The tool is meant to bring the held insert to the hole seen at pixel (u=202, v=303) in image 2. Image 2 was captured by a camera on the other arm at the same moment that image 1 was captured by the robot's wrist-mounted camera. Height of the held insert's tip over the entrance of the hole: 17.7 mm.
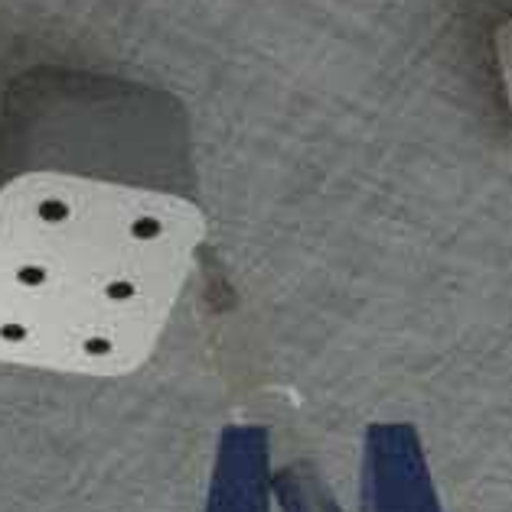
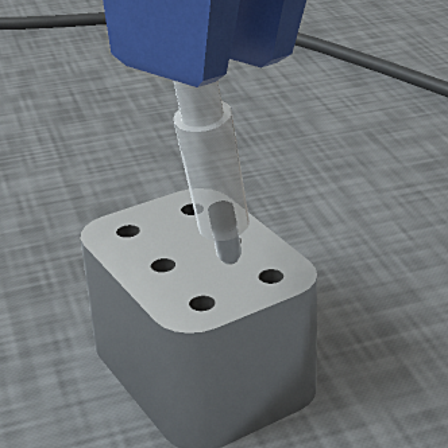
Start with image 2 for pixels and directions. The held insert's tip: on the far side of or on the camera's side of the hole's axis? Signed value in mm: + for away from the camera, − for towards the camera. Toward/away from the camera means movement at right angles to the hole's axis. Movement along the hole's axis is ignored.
-13
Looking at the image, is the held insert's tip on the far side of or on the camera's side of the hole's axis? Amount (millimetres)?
Camera's side, 13 mm
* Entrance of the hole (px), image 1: x=146, y=228
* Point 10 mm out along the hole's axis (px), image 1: x=150, y=276
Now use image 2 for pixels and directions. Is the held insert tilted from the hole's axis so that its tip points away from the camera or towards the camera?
Away
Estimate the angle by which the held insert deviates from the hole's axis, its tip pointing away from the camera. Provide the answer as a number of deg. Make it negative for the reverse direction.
7
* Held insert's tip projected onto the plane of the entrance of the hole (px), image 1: x=188, y=161
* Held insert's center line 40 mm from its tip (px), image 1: x=307, y=503
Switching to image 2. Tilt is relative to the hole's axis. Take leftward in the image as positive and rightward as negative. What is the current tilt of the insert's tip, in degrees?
-6°
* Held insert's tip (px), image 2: x=230, y=259
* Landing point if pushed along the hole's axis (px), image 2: x=234, y=349
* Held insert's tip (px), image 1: x=201, y=249
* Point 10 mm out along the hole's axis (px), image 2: x=199, y=255
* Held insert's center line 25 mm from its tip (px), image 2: x=204, y=124
